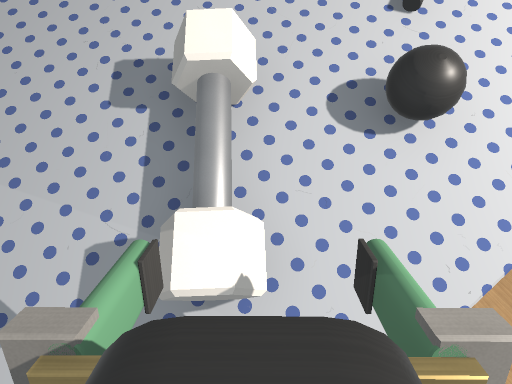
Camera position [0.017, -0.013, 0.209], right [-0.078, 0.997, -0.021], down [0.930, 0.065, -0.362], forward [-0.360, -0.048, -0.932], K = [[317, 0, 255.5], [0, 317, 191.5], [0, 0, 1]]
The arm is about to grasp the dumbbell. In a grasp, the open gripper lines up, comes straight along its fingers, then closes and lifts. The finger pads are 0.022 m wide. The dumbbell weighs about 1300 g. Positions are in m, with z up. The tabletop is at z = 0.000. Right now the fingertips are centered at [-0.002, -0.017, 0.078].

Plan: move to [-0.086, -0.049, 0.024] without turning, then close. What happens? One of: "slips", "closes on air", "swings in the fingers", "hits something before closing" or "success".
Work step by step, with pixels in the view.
Open fingertips: [162, 145] and [280, 144]
Their height above the table: 0.024 m
Way in: clear.
The fingers overlap it by 0.028 m from their tips.
Width at the pads: 0.024 m
Once gripped, the pads press on it head-on.
Weight: about 1300 g
Center of mass: [213, 146]
The pads can hold that.
Answer: success

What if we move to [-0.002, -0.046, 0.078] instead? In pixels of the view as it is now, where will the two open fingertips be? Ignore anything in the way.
[92, 259] and [284, 258]

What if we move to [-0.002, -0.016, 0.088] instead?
[157, 259] and [366, 259]

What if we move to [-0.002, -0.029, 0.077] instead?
[134, 260] and [325, 260]

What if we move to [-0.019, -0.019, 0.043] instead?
[183, 241] and [333, 241]
